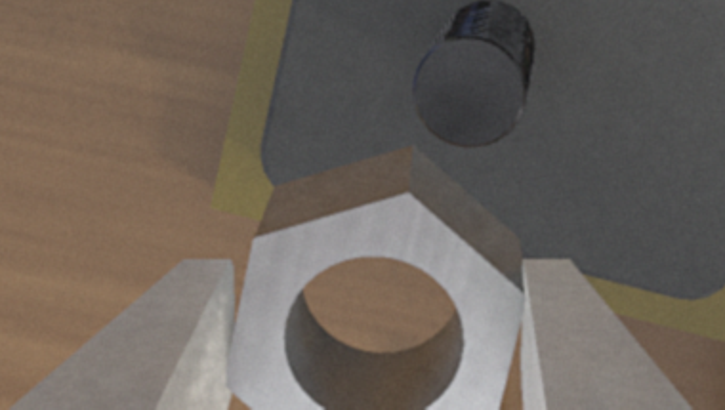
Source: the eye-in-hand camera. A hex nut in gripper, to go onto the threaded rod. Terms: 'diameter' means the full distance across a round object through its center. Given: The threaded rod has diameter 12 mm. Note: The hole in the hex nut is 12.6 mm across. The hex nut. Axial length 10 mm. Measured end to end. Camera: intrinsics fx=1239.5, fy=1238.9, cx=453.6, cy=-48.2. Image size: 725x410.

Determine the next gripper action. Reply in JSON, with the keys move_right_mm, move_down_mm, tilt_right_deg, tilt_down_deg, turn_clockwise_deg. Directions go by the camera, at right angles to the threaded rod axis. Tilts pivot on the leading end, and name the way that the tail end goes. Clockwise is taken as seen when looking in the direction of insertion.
{"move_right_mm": 4.2, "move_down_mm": -8.6, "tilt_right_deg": -5, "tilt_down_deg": -5, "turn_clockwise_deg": 0}
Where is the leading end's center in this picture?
(382, 277)
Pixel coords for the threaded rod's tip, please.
(468, 92)
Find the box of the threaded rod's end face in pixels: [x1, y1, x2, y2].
[412, 36, 525, 148]
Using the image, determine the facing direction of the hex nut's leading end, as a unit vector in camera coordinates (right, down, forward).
[0.00, -0.18, 0.98]
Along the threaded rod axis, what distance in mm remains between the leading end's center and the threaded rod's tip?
Hard to tell when looking along the axis: roughly 23 to 36 mm. A side view would settle it.
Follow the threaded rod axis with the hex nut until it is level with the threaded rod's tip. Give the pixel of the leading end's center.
(427, 175)
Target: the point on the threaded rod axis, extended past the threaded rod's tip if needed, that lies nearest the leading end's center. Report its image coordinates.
(435, 169)
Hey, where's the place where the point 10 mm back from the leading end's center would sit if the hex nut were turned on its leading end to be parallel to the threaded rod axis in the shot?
(360, 326)
